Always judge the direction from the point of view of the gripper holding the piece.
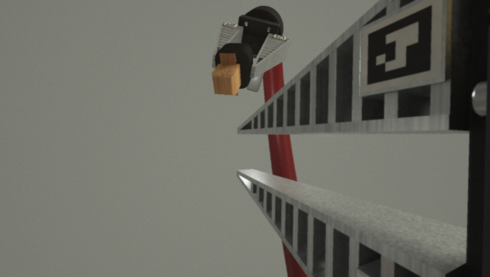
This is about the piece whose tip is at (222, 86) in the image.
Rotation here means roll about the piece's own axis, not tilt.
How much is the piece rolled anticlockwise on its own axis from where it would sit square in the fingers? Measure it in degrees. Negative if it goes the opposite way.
-12
